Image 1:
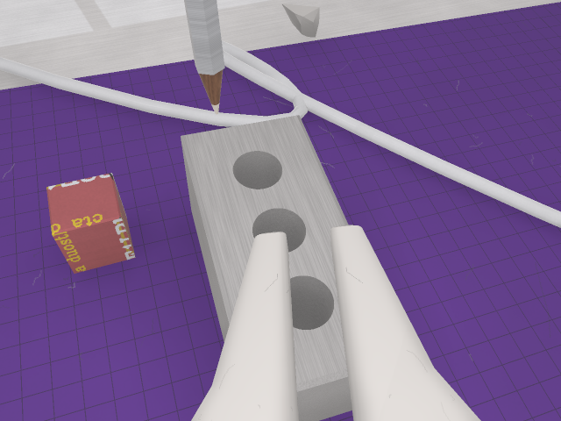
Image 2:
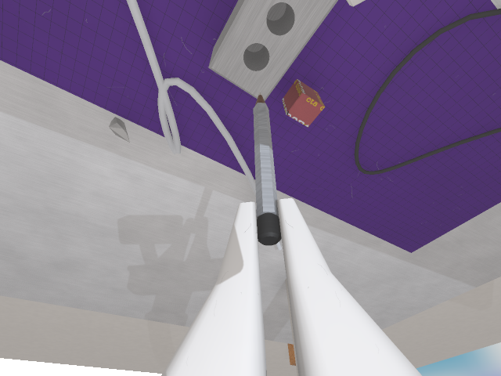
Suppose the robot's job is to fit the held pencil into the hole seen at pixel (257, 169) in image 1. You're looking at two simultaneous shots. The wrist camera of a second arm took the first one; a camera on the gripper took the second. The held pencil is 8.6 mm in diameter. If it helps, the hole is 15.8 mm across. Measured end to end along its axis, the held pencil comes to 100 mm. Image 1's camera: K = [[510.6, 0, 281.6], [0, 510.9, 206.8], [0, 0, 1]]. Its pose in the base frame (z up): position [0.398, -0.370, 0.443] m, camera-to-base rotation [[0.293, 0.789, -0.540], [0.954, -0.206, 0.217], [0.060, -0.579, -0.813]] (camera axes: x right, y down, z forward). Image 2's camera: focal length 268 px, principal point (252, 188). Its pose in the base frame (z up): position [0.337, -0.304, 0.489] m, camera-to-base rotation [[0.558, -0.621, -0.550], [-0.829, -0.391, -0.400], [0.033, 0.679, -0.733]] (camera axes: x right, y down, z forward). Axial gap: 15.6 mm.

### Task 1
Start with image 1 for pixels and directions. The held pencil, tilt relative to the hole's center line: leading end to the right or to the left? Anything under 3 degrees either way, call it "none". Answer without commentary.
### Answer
right
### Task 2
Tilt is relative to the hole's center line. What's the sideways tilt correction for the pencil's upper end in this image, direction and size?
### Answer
Right, 4°
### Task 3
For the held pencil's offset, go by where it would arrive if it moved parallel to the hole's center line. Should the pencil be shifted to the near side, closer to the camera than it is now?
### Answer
Yes
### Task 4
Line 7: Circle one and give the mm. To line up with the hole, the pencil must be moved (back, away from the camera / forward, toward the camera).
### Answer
Forward, toward the camera, 9.2 mm
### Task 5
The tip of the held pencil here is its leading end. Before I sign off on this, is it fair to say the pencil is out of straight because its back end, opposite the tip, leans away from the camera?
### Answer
Yes
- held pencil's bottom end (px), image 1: (216, 113)
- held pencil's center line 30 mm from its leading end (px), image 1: (203, 21)
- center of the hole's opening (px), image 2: (256, 57)
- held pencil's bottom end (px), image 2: (259, 93)
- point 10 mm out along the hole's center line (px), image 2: (257, 63)
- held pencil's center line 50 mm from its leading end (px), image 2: (263, 148)
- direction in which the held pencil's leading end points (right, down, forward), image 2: [-0.02, -0.76, 0.65]
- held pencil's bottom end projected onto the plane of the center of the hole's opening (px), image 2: (258, 83)
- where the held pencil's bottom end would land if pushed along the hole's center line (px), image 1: (218, 148)
